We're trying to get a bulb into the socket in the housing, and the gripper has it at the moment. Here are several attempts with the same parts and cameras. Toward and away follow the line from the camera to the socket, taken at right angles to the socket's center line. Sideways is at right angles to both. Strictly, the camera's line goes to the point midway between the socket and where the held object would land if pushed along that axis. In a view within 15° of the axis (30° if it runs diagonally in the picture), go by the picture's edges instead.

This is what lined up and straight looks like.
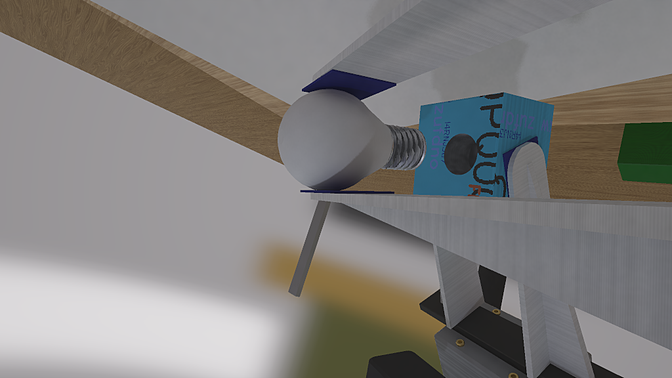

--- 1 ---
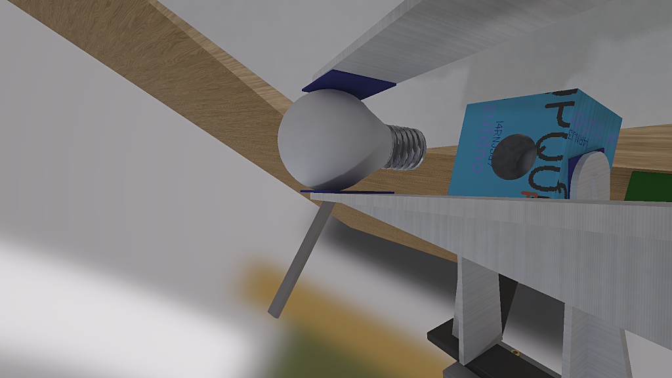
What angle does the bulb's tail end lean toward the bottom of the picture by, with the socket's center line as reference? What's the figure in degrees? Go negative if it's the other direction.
9
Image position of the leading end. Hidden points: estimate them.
(412, 149)

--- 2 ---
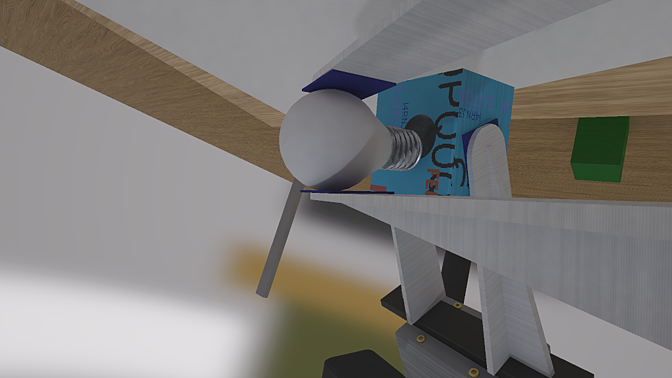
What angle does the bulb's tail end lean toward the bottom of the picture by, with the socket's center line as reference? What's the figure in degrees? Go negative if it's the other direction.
0
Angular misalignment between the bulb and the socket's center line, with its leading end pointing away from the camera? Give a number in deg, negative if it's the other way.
0
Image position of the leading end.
(407, 150)

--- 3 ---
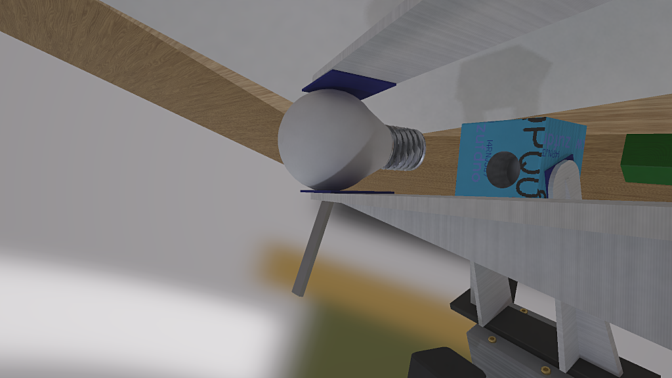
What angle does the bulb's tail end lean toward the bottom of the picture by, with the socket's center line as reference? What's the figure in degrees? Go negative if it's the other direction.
0
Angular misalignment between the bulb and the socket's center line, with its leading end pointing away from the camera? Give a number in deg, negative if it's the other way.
0
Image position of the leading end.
(412, 150)

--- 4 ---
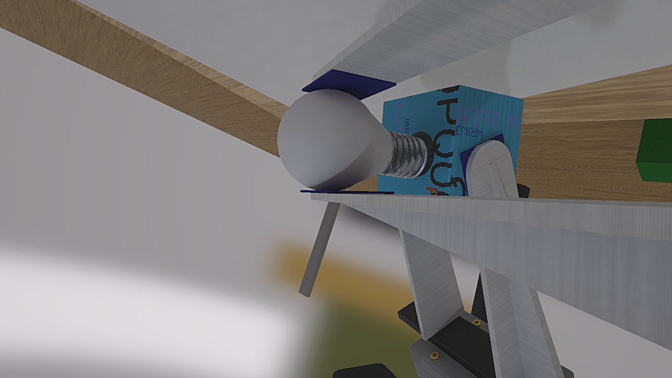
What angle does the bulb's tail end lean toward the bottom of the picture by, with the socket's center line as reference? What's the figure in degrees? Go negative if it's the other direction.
-5
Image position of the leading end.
(413, 158)

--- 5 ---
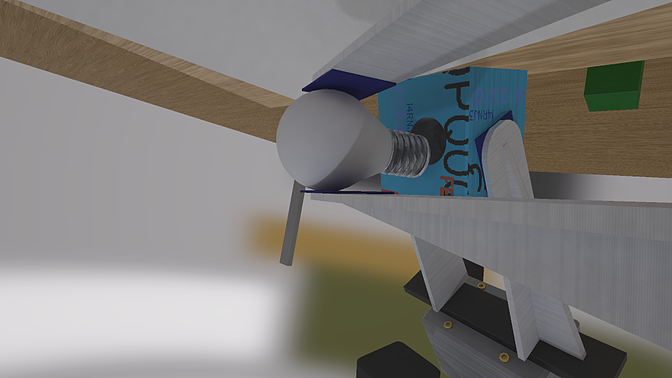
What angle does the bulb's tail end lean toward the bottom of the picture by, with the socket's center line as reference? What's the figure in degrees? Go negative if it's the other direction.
-15
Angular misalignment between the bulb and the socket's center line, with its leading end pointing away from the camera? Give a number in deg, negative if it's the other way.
-10
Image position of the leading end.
(417, 156)

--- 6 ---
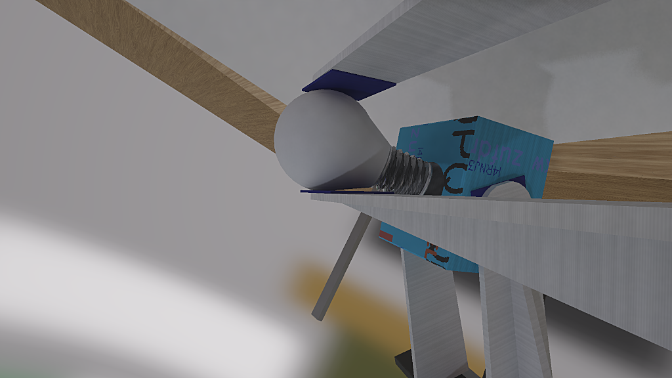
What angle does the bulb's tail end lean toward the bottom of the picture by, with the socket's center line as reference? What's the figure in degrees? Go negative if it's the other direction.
-12
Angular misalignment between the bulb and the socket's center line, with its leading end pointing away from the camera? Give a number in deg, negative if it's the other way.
-14
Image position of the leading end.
(420, 184)
